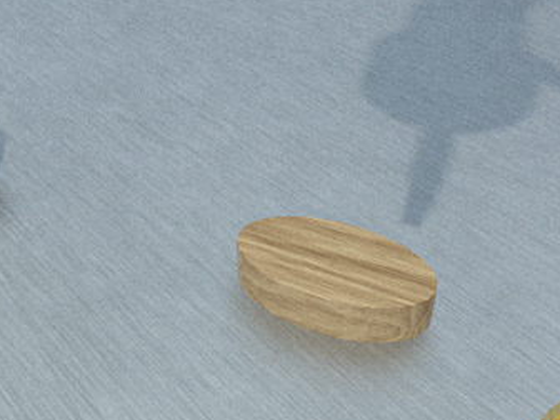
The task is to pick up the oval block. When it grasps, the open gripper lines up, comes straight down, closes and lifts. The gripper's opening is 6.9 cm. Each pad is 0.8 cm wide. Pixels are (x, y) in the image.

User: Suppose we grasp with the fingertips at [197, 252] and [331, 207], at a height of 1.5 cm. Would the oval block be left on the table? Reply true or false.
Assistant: true
